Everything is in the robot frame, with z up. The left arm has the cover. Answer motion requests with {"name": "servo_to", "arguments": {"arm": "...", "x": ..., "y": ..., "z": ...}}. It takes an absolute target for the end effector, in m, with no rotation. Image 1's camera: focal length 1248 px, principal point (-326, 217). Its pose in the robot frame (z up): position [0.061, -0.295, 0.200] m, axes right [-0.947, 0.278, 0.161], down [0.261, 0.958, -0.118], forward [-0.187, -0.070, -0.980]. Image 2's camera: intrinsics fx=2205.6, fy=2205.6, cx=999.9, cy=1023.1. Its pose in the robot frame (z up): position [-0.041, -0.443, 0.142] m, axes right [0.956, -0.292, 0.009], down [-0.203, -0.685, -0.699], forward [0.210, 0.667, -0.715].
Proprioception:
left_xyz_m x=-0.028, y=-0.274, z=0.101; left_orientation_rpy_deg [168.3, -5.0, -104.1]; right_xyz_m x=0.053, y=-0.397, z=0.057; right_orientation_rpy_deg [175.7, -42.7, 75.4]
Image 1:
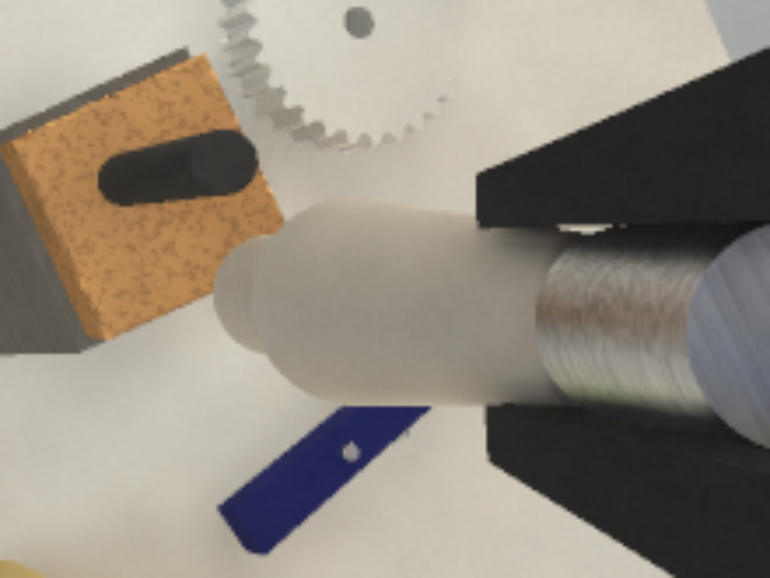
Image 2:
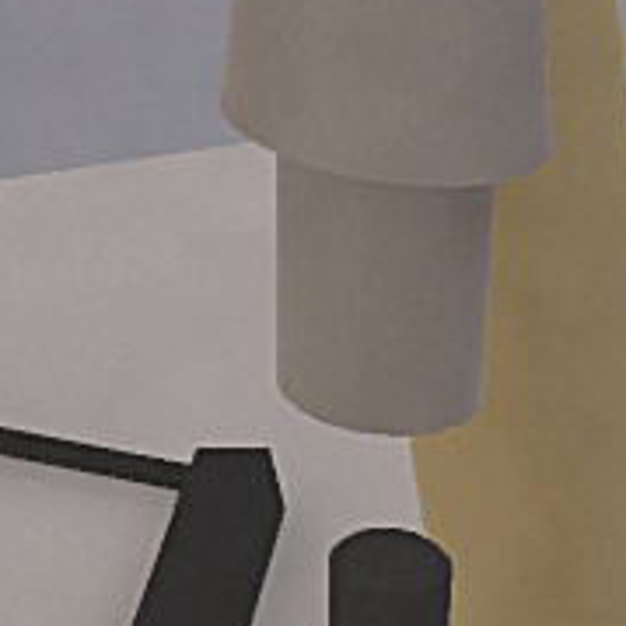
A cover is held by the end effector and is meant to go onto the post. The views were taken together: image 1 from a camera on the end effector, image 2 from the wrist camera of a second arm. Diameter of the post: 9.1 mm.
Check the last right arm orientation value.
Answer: [175.7, -42.7, 75.4]

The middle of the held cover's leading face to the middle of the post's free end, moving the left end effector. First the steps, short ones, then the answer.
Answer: Now at x=-0.028, y=-0.274, z=0.101
Move by x=-0.002, y=-0.018, z=-0.003
x: -0.028 - 0.002 = -0.030
y: -0.274 - 0.018 = -0.292
z: 0.101 - 0.003 = 0.098
So: {"name": "servo_to", "arguments": {"arm": "left", "x": -0.030, "y": -0.292, "z": 0.098}}
